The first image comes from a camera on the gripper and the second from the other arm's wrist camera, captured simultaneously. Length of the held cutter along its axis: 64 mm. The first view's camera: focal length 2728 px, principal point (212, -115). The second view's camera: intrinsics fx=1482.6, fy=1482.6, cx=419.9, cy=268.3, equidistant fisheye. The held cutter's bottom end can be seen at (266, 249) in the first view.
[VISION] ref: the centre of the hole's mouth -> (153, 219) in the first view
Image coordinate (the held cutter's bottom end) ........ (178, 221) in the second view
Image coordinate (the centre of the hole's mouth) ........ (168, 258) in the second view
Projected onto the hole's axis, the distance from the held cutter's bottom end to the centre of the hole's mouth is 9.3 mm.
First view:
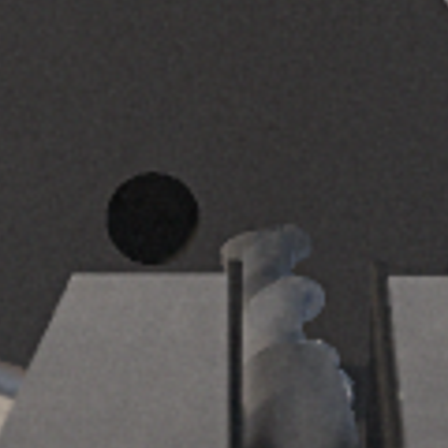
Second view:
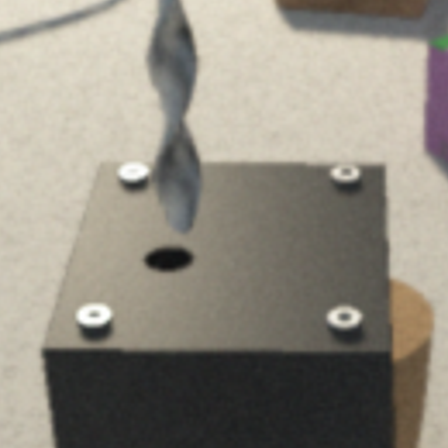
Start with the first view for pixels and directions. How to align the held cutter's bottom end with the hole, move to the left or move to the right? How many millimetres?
left, 7 mm

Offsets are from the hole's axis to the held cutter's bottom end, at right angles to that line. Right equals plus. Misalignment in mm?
7 mm

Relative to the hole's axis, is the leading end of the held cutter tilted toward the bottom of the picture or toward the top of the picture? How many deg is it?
0.0 degrees
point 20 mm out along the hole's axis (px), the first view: (145, 286)
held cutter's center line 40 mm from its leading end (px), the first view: (293, 422)
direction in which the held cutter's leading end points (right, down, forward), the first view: [-0.01, -0.08, 1.00]
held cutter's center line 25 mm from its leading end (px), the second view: (170, 23)
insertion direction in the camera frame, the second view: [-0.03, 0.85, 0.52]
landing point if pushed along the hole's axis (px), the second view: (182, 288)
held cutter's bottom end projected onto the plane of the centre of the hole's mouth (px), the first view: (264, 220)

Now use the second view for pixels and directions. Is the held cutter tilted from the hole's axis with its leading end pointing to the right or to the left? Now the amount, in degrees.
left, 0.2 degrees

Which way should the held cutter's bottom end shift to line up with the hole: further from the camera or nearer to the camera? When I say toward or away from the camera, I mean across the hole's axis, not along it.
further

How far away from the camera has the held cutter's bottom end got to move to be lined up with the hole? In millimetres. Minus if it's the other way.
7
